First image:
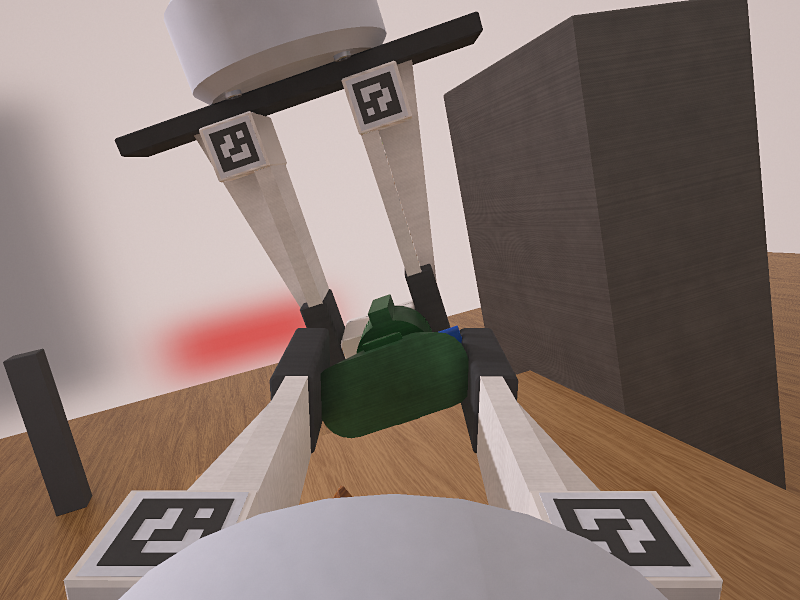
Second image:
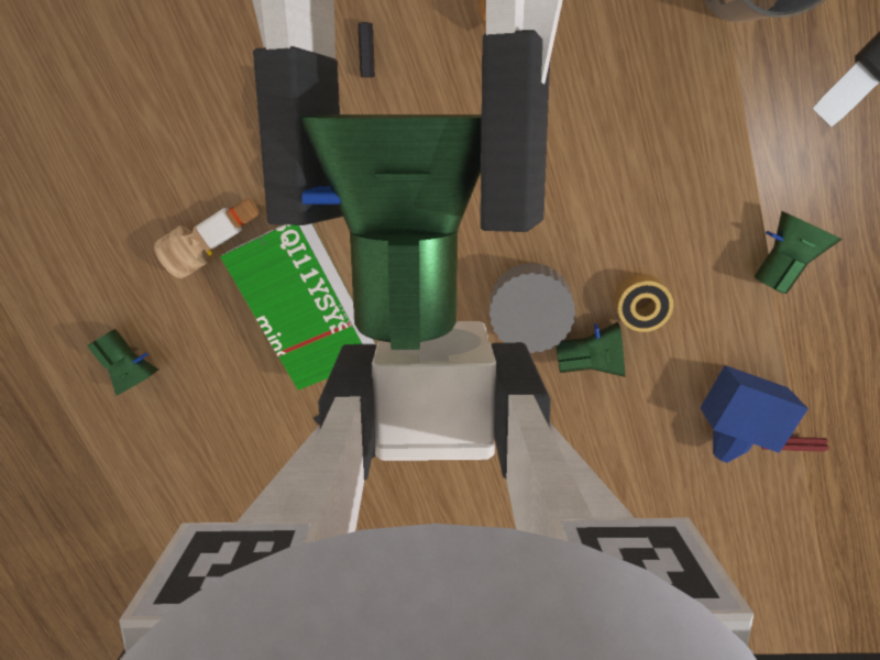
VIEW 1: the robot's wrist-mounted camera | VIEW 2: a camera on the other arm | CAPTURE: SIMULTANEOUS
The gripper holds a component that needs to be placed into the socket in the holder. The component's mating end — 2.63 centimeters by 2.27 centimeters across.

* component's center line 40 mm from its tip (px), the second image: [402, 135]
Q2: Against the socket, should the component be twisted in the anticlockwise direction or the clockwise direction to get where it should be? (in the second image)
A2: clockwise
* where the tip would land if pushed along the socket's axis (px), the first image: [397, 330]
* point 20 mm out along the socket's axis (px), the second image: [433, 261]
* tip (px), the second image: [405, 324]
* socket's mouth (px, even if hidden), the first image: [394, 375]
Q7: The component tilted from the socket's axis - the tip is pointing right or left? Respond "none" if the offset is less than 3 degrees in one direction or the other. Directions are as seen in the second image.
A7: none
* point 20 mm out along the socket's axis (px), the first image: [393, 401]
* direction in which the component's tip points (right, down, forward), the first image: [0.03, -0.19, 0.98]
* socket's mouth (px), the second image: [433, 340]
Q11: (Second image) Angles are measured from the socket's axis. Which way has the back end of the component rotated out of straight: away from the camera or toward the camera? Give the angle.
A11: Toward the camera, 5°
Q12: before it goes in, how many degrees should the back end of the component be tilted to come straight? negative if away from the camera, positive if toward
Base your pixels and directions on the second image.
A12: -5°
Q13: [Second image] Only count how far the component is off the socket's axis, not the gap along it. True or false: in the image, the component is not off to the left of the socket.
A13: False
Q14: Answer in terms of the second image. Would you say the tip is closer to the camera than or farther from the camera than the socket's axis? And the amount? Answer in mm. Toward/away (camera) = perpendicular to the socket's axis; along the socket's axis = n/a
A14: closer, 15 mm
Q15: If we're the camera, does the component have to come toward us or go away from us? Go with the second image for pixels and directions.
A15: away from us
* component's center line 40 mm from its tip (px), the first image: [393, 381]
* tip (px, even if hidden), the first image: [397, 339]
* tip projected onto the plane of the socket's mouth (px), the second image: [406, 361]
